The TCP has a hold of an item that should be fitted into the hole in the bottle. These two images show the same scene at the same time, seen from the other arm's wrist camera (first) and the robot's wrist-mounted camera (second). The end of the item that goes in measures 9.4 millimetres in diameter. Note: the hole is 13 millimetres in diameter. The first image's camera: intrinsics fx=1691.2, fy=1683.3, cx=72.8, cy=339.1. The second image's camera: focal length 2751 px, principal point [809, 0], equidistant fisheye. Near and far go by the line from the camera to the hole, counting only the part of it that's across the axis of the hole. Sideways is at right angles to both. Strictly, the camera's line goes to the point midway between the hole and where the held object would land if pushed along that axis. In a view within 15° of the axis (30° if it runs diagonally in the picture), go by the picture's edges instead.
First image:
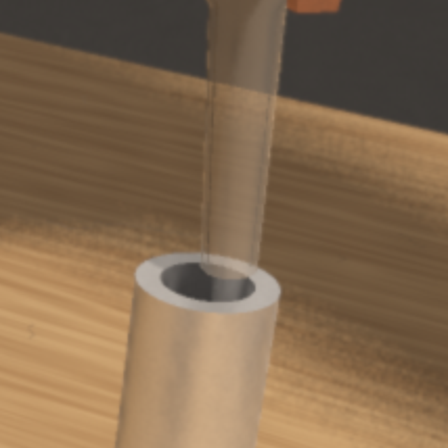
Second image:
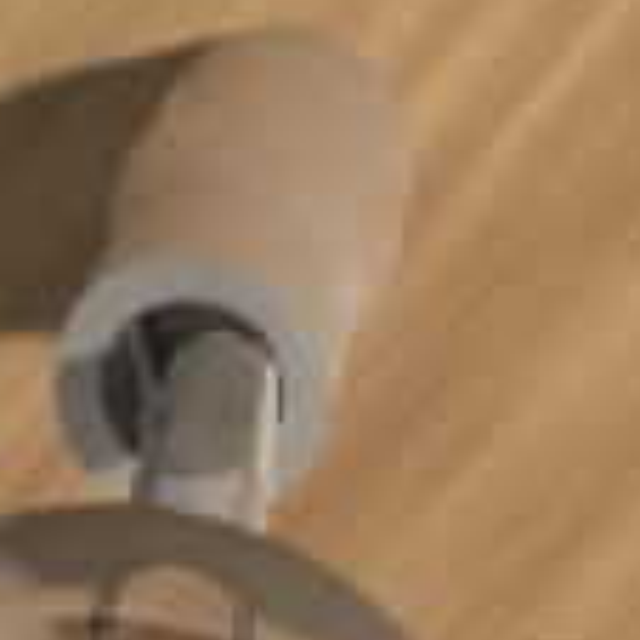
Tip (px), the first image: [228, 266]
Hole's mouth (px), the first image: [207, 282]
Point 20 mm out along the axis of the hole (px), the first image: [227, 143]
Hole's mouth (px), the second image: [191, 390]
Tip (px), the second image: [223, 383]
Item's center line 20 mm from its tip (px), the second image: [197, 508]
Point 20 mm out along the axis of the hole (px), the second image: [152, 489]
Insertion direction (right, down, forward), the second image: [-0.09, -0.17, 0.98]
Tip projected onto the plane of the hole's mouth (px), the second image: [228, 368]
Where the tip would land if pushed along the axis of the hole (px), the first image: [225, 290]
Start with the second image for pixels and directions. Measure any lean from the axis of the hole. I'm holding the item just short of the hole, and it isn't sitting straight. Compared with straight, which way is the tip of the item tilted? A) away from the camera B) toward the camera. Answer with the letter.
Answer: B
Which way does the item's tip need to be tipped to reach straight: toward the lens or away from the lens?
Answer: Away from the lens, by 4°.
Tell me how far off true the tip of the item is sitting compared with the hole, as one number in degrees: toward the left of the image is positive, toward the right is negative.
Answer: 3°
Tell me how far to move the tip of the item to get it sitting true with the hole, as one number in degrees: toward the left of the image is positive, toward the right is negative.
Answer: -3°
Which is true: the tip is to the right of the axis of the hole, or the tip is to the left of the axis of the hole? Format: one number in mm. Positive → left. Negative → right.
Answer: -1.9
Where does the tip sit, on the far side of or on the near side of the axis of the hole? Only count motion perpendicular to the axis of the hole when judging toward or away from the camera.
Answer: Near side
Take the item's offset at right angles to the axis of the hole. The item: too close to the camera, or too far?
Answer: Too close
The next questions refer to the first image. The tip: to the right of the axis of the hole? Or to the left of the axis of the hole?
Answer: Right
